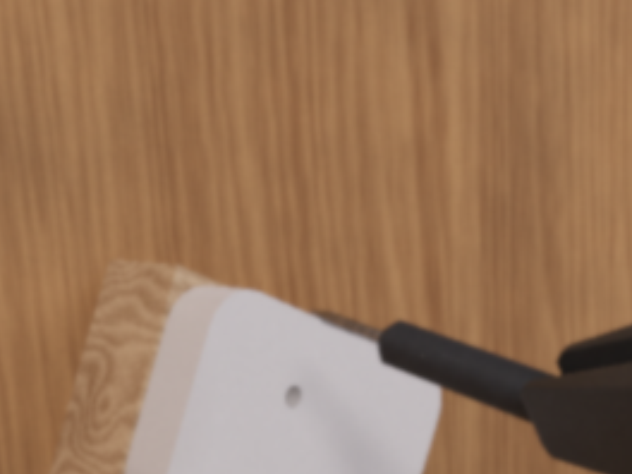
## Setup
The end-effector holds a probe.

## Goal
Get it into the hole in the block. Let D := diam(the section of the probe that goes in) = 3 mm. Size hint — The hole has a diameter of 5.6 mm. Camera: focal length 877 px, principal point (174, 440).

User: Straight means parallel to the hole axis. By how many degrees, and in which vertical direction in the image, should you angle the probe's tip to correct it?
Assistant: 11° down
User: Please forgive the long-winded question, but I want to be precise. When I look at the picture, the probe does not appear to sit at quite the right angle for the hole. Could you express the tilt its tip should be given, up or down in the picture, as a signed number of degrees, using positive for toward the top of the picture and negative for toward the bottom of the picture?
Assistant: -11°
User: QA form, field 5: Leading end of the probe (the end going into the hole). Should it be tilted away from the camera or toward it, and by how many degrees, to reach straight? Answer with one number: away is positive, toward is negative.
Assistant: 10°
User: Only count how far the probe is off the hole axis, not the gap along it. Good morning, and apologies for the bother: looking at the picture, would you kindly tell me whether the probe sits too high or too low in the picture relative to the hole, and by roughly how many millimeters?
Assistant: Too high, by 18.7 mm
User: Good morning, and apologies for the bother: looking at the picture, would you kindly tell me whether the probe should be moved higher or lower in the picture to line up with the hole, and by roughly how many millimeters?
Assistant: Lower, by 18.7 mm
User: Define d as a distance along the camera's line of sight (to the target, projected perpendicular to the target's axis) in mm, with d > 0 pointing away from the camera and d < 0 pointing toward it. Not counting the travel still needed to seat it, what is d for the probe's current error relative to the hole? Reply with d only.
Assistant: -16.6
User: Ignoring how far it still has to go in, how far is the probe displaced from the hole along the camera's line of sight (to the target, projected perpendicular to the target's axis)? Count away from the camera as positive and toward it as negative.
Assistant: -16.6 mm
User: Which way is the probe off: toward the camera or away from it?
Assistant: Toward the camera, 16.6 mm.
